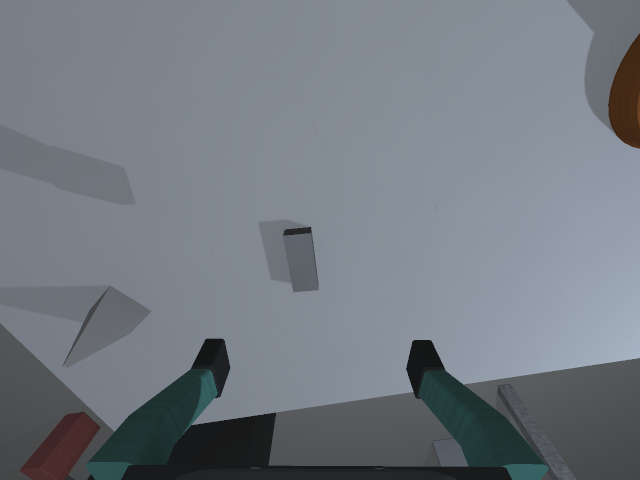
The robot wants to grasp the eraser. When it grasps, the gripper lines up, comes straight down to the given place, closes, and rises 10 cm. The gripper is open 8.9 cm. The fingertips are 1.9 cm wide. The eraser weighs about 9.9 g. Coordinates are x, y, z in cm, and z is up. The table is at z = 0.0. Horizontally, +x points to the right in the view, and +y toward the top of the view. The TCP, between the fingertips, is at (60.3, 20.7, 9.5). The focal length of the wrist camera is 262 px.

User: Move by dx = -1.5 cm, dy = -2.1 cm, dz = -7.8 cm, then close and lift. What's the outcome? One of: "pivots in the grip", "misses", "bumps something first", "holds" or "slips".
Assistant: misses
